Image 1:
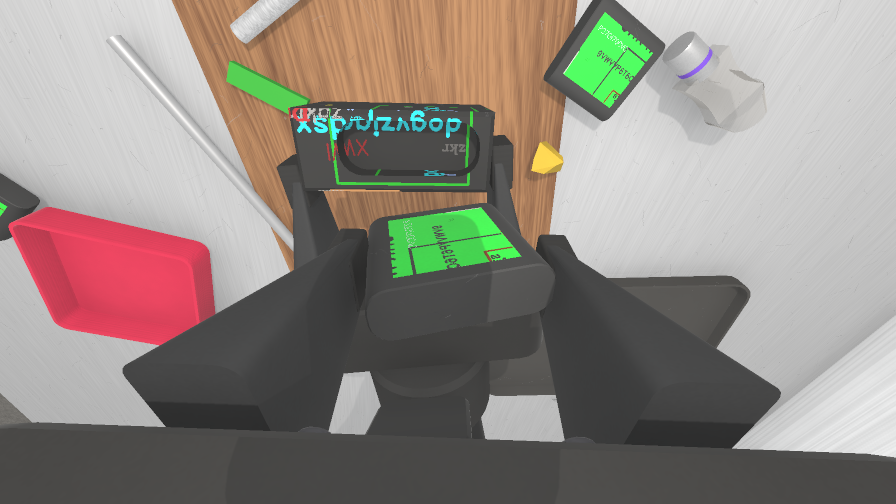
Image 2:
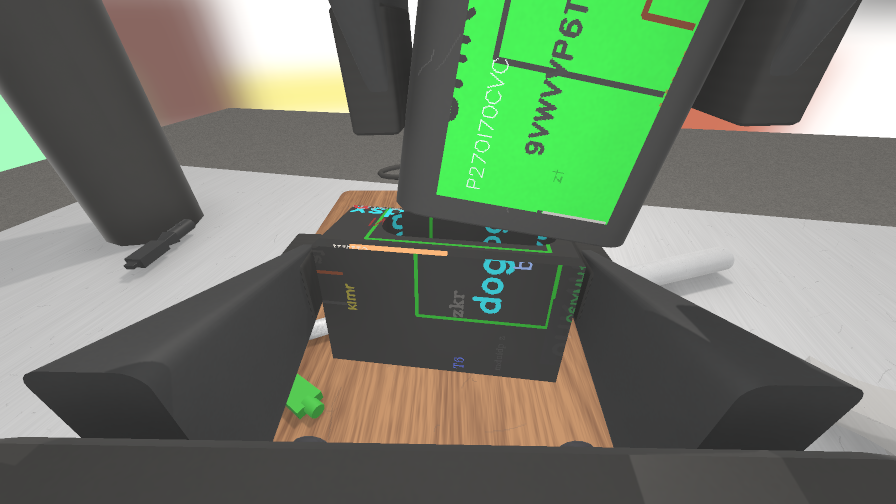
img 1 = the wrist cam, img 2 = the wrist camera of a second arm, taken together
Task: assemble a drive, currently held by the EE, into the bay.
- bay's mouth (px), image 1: x=409, y=149
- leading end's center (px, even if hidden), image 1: x=435, y=228
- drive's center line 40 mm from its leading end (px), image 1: x=458, y=286
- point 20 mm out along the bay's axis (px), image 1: x=405, y=160
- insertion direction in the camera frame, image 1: [-0.04, -0.46, 0.89]
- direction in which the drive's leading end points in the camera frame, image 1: [-0.19, -0.46, 0.87]
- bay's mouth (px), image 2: x=468, y=226
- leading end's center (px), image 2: x=509, y=217
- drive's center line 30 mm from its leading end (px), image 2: x=555, y=62
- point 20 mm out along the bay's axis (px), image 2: x=472, y=162
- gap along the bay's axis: 14.6 mm
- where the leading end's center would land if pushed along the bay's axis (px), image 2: x=502, y=273
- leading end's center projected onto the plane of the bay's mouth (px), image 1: x=435, y=215
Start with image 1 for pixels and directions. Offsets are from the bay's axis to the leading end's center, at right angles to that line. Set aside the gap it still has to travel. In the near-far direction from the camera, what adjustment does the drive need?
Move it nearer the camera.
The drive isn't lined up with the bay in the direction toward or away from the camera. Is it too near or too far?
Too far
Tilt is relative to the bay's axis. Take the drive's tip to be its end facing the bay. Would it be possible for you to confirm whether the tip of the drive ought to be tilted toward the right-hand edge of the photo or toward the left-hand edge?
It ought to be tilted toward the right-hand edge.
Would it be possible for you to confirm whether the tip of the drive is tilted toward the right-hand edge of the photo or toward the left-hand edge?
It is tilted toward the left-hand edge.
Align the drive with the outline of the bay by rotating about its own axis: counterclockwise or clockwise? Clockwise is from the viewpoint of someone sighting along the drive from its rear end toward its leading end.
clockwise
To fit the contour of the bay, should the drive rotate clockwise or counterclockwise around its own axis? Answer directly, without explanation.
clockwise
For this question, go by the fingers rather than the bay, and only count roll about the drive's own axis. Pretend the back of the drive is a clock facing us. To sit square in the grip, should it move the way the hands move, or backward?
It should move the way the hands move, 5.8°.
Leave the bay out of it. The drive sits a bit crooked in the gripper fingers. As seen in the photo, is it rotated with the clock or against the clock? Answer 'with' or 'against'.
against
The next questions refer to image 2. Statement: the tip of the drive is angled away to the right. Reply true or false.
false
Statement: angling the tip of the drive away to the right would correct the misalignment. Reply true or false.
true
